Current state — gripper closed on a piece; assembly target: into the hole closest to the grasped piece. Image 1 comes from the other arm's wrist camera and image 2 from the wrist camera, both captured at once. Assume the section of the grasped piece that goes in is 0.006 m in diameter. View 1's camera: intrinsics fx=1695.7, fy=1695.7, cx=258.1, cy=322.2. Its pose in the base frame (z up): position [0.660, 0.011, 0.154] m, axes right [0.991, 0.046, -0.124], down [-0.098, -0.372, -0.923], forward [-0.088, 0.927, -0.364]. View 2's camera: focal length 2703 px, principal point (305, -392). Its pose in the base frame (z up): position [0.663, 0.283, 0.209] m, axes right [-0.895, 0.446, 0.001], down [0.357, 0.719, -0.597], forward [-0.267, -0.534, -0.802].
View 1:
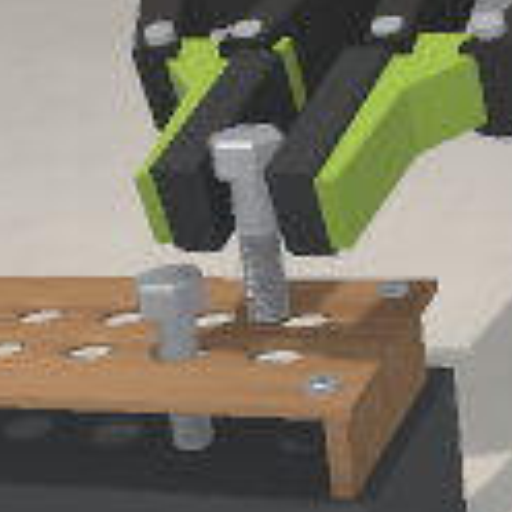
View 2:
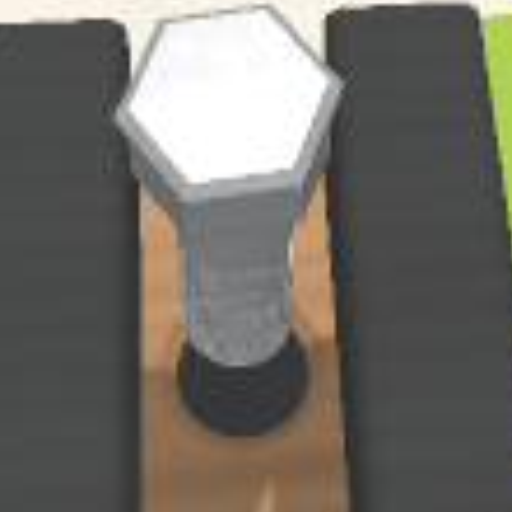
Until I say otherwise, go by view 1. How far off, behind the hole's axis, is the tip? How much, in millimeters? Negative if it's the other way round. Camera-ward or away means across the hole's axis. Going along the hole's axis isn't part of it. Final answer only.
-0.6
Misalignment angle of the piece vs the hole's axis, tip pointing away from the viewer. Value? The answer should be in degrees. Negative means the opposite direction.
0
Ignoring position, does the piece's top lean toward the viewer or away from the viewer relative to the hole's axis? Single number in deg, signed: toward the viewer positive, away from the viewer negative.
0
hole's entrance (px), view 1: (275, 350)
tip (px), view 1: (269, 314)
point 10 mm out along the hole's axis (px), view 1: (266, 284)
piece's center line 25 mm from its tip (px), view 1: (246, 141)
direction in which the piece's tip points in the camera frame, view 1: [0.13, 0.92, 0.36]
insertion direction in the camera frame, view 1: [0.12, 0.92, 0.36]
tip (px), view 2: (237, 315)
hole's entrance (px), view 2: (242, 366)
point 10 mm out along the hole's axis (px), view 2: (239, 294)
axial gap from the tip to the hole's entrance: 5.7 mm
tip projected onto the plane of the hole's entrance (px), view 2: (239, 355)
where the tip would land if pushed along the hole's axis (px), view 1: (274, 352)
